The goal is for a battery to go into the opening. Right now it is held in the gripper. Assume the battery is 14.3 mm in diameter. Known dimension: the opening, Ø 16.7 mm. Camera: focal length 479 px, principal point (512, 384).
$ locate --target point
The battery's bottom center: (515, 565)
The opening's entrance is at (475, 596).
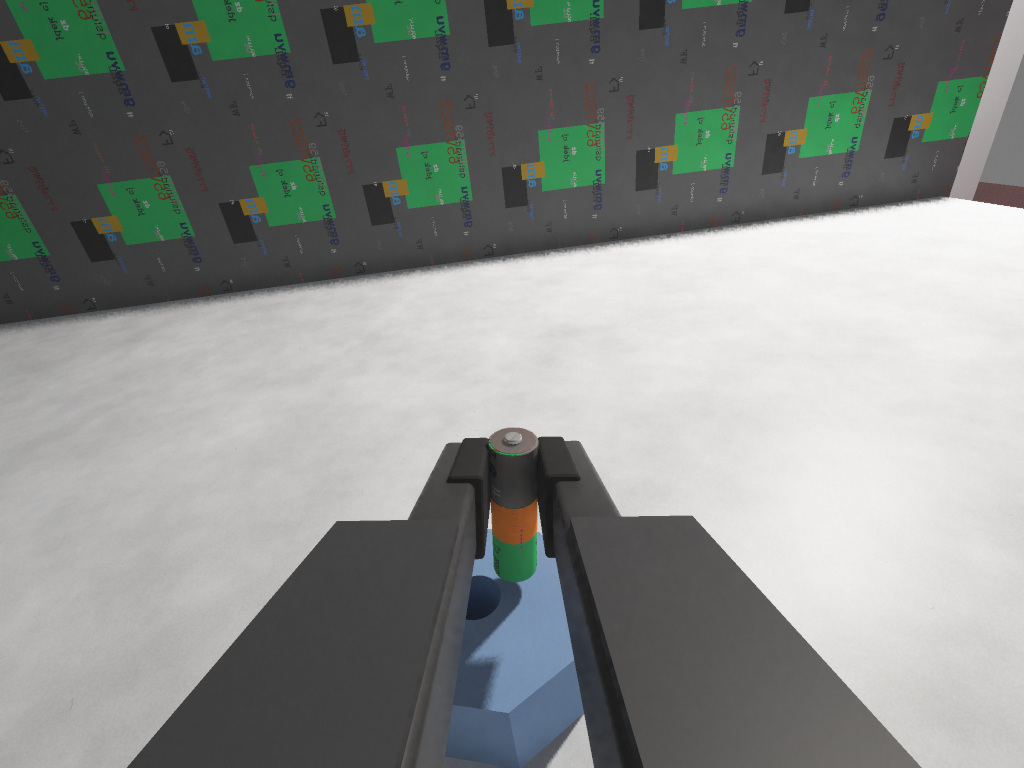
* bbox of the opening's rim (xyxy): [450, 575, 500, 620]

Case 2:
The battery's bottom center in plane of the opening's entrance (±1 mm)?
no
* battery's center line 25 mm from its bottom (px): (514, 507)
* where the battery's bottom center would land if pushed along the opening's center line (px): (517, 579)

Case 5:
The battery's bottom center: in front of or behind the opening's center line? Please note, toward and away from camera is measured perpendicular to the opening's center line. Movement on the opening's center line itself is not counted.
behind

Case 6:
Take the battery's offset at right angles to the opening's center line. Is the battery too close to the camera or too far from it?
Too far
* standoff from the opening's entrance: 6.9 mm
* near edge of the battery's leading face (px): (519, 582)
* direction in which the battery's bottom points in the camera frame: [0.01, 0.88, 0.47]

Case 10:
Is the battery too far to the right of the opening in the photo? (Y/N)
Y

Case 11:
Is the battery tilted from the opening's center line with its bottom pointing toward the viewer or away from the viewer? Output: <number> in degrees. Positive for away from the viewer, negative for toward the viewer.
-0.9
